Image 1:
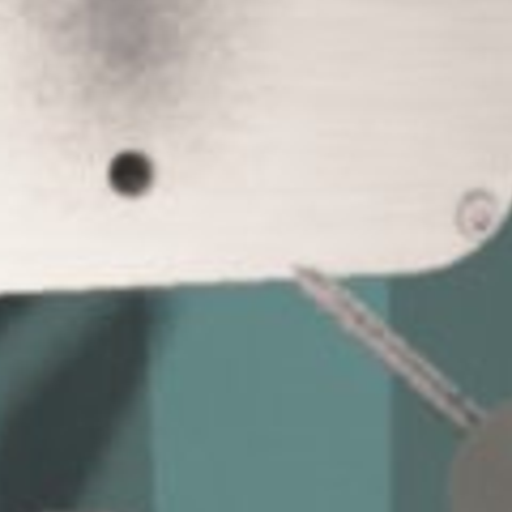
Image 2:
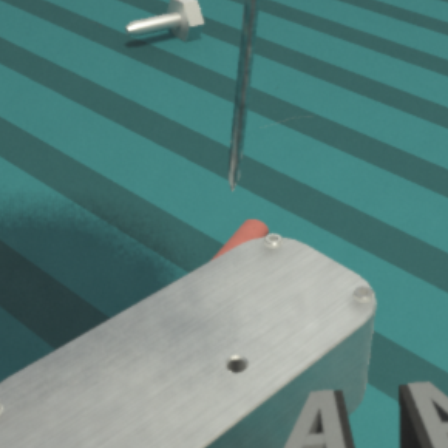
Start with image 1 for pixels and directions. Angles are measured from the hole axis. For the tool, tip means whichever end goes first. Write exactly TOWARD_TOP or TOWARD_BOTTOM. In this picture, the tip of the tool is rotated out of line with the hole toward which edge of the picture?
TOWARD_TOP
